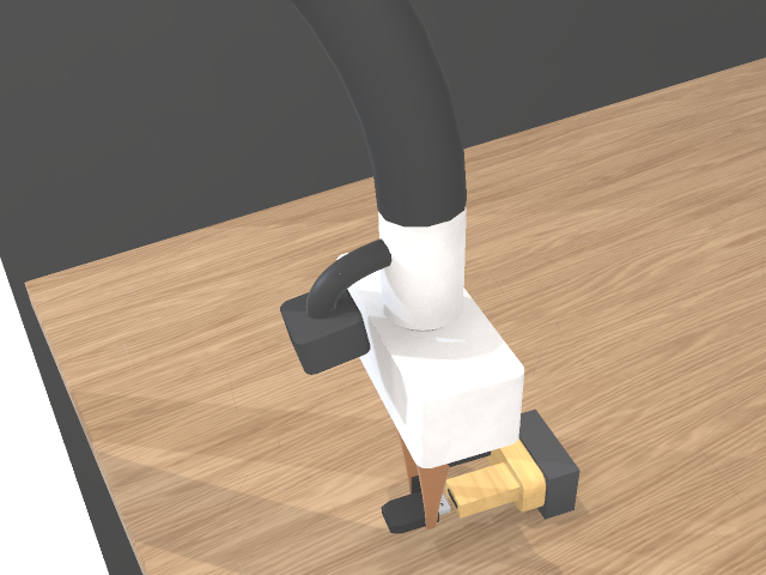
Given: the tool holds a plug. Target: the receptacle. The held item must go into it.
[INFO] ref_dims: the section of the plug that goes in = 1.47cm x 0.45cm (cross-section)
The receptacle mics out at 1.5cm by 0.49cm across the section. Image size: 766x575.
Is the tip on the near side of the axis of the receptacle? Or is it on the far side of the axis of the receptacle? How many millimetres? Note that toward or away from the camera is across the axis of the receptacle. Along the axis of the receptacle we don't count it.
Hard to tell from this view: probably between 5.0 mm to the near side and 7.0 mm to the far side. I'd look again from closer, or from another side.

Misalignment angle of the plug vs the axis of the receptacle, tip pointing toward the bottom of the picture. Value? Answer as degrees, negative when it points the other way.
-0.2

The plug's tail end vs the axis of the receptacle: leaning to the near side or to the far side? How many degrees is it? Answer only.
Far side, 0.3°
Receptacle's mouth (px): (452, 498)
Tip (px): (446, 501)
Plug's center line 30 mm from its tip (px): (400, 515)
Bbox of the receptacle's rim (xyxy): [447, 487, 457, 510]
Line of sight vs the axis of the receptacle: 74.3°
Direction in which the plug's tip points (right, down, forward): [0.94, -0.23, 0.25]
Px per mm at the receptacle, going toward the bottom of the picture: 1.7
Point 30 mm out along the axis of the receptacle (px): (407, 513)
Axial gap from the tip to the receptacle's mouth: 4.5 mm
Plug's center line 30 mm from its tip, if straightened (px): (400, 515)
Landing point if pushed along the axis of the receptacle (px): (452, 499)
